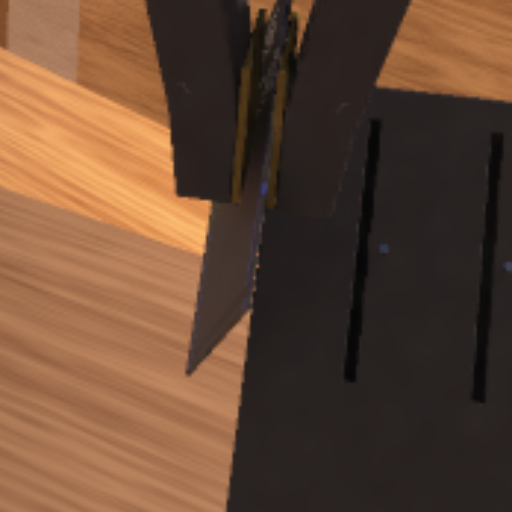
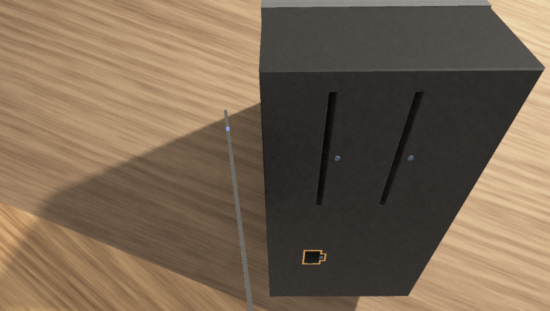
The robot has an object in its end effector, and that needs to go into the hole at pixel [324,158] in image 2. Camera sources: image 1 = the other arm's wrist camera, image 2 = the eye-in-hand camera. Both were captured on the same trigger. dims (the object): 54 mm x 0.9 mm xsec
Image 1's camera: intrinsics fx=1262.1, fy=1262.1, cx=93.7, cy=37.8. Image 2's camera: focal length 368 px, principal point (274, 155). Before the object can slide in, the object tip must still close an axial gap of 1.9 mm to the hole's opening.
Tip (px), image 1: (206, 246)
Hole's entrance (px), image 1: (363, 246)
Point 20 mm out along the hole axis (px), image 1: (368, 228)
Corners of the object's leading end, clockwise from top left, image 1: (221, 132), (226, 132), (190, 369), (186, 368)
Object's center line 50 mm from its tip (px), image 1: (239, 187)
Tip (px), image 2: (232, 172)
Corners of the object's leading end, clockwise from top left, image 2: (224, 113), (227, 112), (239, 217), (236, 217)
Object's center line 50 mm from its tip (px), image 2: (249, 309)
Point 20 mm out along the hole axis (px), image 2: (330, 205)
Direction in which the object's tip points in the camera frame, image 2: [-0.17, -0.66, 0.73]
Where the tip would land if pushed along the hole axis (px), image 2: (233, 168)
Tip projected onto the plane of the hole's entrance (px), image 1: (207, 248)
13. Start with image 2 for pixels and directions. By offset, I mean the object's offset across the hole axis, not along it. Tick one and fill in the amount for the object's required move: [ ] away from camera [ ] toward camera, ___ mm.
Toward camera, 5.0 mm
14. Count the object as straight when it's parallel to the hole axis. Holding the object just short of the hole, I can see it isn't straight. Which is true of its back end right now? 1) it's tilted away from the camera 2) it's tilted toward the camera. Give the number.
2
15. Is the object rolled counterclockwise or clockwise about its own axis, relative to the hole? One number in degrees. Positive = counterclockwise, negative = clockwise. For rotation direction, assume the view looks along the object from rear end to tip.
-0.6
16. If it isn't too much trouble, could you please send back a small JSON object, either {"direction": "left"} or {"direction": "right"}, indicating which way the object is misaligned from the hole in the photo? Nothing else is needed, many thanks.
{"direction": "left"}
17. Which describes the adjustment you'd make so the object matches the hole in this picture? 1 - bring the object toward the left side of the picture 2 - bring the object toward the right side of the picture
2
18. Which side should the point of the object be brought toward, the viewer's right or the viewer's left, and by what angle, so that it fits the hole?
The viewer's right, 10.0°
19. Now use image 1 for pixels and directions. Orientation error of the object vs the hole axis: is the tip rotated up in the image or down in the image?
Down
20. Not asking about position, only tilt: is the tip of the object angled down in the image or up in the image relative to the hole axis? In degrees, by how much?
Down, 1.8°
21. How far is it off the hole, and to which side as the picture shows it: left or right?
32.5 mm to the left
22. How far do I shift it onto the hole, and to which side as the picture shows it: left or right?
32.5 mm to the right
